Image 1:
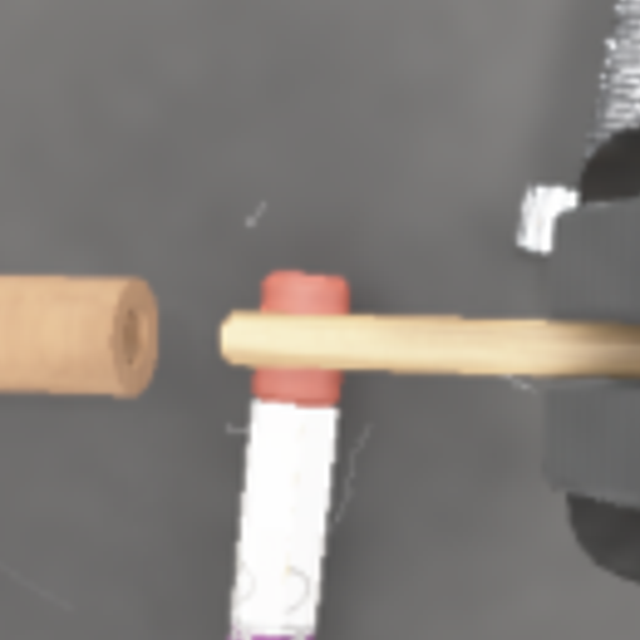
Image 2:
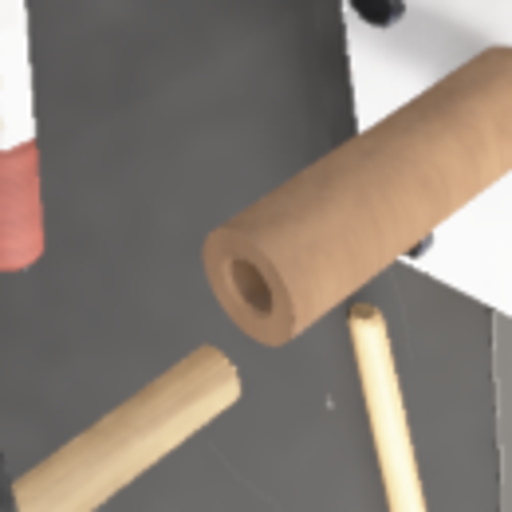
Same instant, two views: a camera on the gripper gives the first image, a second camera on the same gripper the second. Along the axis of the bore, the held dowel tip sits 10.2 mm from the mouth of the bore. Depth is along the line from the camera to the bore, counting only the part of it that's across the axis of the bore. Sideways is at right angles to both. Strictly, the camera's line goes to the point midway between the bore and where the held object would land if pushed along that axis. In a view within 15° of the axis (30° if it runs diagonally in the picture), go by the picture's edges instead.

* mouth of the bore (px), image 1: (135, 337)
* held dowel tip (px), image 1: (227, 338)
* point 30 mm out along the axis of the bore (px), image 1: (474, 348)
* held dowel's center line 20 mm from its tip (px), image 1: (463, 345)
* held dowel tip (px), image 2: (223, 369)
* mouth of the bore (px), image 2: (247, 286)
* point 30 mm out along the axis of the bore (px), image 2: (20, 447)
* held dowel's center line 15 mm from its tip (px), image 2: (106, 456)
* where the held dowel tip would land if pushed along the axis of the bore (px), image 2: (294, 315)
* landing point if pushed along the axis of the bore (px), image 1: (111, 334)
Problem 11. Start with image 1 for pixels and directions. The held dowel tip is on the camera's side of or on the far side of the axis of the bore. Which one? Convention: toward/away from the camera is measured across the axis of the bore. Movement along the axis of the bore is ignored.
camera's side
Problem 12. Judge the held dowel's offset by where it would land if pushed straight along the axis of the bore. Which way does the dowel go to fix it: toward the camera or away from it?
Away from the camera, 5 mm.
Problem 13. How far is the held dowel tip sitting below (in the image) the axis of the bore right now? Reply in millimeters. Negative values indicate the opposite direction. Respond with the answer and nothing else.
0
